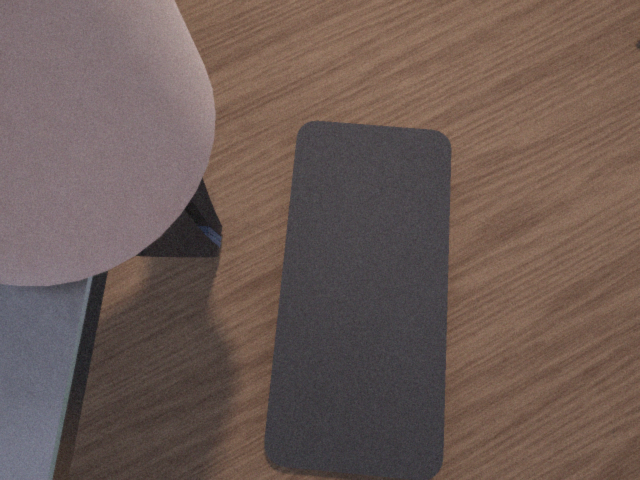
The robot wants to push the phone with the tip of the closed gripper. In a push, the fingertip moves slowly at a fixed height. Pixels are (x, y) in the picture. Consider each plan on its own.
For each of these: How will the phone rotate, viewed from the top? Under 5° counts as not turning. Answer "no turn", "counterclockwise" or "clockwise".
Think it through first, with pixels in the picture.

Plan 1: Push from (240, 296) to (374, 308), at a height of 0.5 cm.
Center of mass: (363, 285)
Looking along the push, its line passes 1.0 cm right of the center of mass.
Pushing on the right turns it counterclockwise.
Answer: counterclockwise

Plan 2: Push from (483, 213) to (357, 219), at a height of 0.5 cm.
Center of mass: (363, 285)
Looking along the push, its line passes 3.1 cm right of the center of mass.
Pushing on the right turns it counterclockwise.
Answer: counterclockwise
